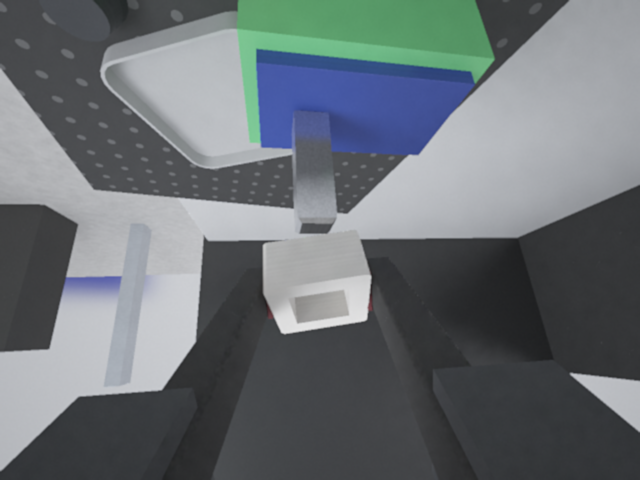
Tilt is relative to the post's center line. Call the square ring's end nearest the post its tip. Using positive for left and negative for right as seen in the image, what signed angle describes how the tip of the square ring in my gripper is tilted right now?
4°
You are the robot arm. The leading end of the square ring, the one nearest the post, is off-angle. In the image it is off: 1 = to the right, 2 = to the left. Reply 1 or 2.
2
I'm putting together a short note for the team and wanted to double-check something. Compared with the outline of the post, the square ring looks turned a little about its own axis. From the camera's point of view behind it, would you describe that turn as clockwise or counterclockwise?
Counterclockwise
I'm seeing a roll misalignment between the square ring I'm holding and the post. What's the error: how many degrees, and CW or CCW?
12° CCW
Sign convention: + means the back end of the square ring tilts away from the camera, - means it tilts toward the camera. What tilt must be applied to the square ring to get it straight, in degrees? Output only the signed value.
+21
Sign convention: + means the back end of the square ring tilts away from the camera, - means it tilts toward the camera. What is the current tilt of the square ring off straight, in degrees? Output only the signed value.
-21
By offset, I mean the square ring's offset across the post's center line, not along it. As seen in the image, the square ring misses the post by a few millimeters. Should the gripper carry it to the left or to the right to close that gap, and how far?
To the right, 1 mm
